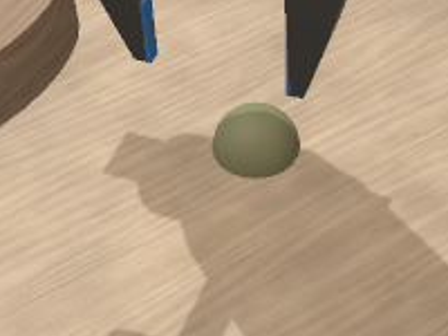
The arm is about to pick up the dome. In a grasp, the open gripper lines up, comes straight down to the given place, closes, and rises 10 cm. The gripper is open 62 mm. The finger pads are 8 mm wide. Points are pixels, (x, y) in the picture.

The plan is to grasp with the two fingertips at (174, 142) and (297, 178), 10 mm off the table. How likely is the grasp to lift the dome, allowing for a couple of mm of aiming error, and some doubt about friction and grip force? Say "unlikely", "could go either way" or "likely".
unlikely
